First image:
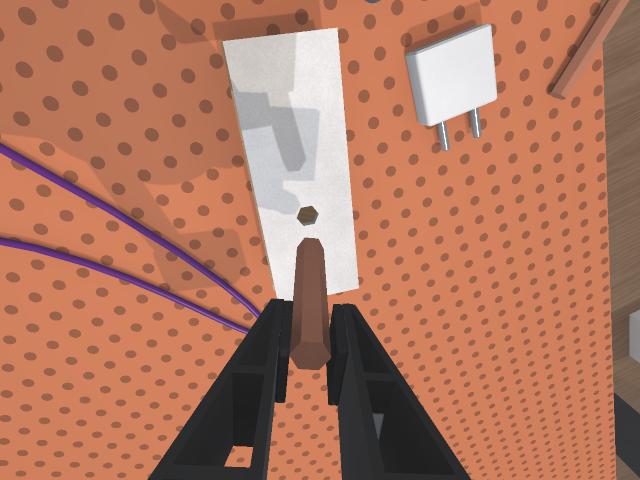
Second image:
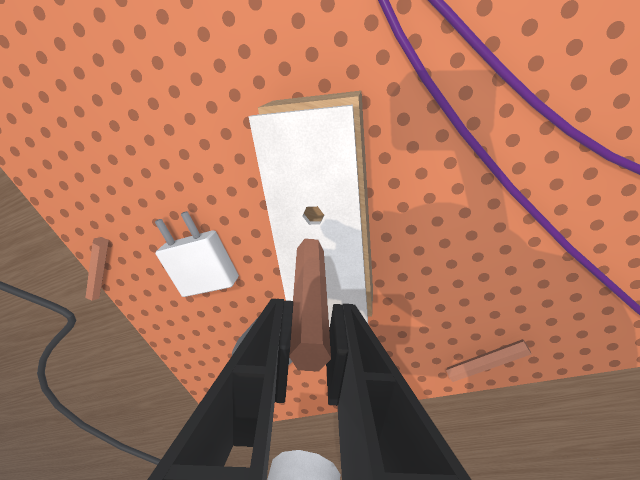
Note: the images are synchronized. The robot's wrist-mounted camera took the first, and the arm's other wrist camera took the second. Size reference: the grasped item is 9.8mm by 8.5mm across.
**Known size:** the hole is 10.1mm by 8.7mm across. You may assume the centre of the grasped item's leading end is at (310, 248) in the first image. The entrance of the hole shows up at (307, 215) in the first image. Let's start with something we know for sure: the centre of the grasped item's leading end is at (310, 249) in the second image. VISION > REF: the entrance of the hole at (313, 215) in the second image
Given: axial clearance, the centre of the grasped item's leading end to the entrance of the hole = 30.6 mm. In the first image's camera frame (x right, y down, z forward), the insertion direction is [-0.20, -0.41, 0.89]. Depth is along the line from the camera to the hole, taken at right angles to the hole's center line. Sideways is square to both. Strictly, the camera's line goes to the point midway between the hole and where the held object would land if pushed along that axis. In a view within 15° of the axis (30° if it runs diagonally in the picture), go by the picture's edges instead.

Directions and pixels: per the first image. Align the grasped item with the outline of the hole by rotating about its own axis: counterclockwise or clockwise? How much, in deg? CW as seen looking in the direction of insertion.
13° counterclockwise
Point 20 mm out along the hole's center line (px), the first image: (316, 233)
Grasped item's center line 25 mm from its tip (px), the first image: (310, 288)
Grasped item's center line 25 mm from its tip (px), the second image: (310, 289)
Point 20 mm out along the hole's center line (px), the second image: (304, 236)
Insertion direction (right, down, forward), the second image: [0.16, -0.47, 0.87]
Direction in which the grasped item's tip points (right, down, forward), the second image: [-0.02, -0.45, 0.89]
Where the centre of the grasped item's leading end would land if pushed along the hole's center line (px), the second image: (322, 214)
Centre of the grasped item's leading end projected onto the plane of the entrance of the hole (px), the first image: (298, 218)

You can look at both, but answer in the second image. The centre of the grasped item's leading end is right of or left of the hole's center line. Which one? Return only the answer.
Right

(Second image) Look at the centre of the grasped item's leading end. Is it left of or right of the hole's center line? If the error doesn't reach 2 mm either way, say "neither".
Right

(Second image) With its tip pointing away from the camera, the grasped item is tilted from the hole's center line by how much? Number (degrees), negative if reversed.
5

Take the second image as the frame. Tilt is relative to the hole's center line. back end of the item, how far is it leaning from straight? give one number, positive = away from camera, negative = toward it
-5°
